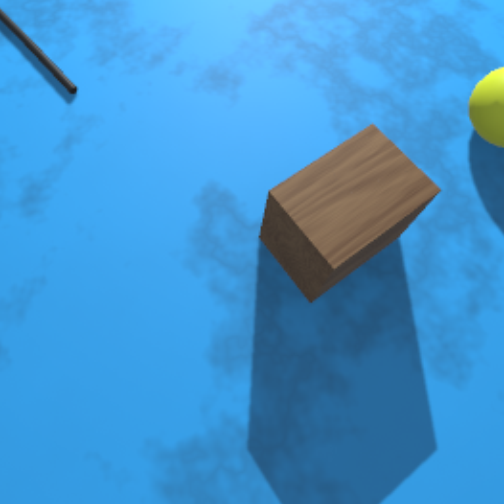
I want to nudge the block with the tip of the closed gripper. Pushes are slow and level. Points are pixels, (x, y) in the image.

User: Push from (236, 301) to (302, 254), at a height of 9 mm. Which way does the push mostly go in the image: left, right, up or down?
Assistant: right

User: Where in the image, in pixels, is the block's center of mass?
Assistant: (340, 216)

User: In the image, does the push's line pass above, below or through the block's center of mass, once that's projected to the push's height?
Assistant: Through it

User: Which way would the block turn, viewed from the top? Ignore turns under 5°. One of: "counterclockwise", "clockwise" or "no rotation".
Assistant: no rotation
